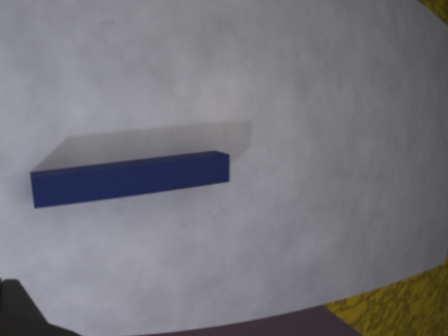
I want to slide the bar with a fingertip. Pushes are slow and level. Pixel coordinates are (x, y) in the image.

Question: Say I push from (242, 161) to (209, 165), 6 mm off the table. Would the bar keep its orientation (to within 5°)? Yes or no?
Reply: Yes
